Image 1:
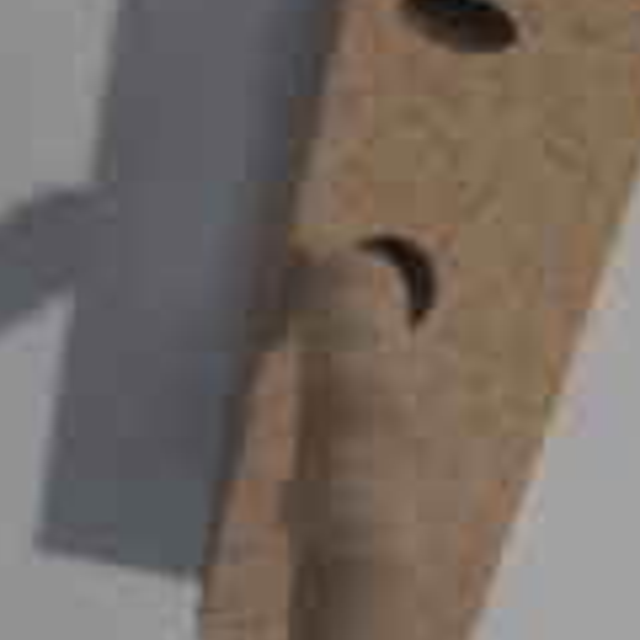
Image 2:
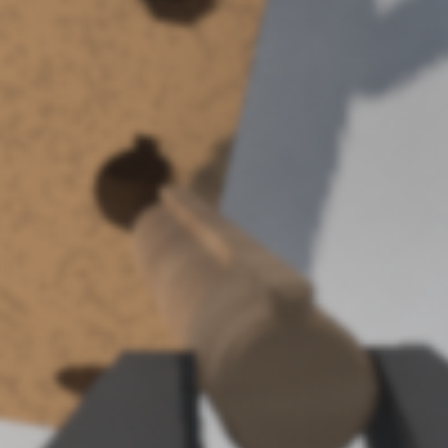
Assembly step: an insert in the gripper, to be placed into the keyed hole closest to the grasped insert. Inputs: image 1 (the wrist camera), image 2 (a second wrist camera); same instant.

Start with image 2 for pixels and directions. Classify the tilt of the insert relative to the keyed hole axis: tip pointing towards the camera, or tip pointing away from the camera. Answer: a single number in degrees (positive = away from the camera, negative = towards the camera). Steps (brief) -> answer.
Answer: Tip at (174, 243)
50 mm back along its center line: (222, 302)
If it were straight, that would be at (205, 395)
The difference has a component of 85.0 px towards the camera
At about 9.33 px/mm, that's 85.0 / 9.33 = 9.1 mm
Its rear end leans asin(9.1 / 50) = 10° that way, so its tip points away from the camera
Answer: 10

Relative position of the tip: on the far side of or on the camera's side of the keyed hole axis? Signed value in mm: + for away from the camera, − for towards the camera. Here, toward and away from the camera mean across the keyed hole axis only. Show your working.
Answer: Image 2: tip at (174, 243), keyed hole at (137, 190)
Image 1: tip at (354, 295), keyed hole at (384, 288)
Let g be the gap along the axis, d the offset away from image 2's camera, and s the offset to the right in image 2
s ≈ 3.8 mm
In image 2 it looks 7.7 mm out along the axis: 0.27 g + 0.96 d - 0.04 s = 7.7
In image 1 it looks 0.1 mm out along the axis: 0.35 g - 0.93 d - 0.08 s = 0.1
Solving: g = 13.1 mm, d = 4.5 mm
Answer: 4.5

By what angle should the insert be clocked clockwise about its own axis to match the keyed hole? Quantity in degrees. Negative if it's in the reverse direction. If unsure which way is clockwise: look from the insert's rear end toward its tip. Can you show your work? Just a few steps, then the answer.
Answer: Across its tip, its midline runs from (137, 244) to (211, 241)
Matched to the keyed hole, that would run from (137, 236) to (210, 249)
So it's rolled about 12° counterclockwise
Answer: 12

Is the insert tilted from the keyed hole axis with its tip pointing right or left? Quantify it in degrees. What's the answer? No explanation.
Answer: 4° left

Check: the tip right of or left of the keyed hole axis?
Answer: Right

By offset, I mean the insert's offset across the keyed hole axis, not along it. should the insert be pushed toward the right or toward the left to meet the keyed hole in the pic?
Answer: toward the left
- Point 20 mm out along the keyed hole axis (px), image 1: (396, 353)
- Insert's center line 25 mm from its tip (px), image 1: (354, 431)
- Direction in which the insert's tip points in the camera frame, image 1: [-0.01, -0.72, 0.69]
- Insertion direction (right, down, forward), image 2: [-0.14, -0.27, 0.95]
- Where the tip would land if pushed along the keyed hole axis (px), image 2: (168, 215)
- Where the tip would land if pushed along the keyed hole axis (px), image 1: (348, 254)
